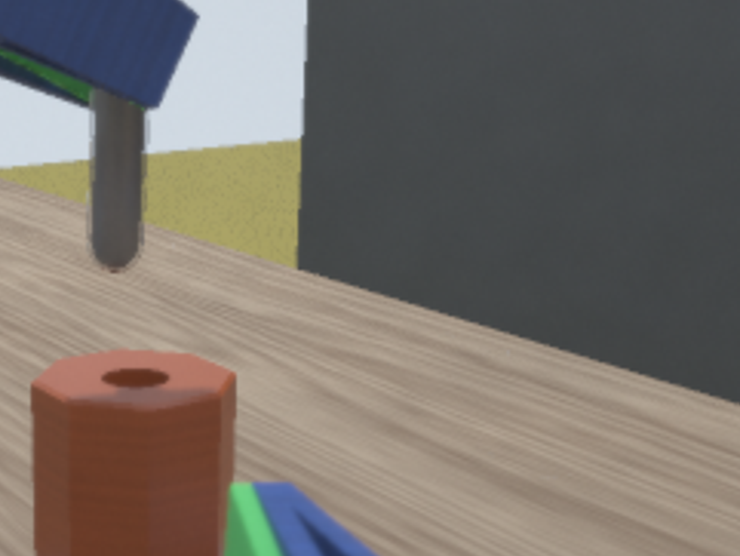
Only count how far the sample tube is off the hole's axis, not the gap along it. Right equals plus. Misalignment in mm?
-3.8 mm
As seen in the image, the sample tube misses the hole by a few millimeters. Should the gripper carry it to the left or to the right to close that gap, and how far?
To the right, 3.8 mm
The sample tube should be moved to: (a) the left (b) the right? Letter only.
b
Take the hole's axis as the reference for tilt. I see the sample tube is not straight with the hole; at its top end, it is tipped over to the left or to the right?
It is tipped to the right.
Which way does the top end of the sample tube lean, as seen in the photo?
Right
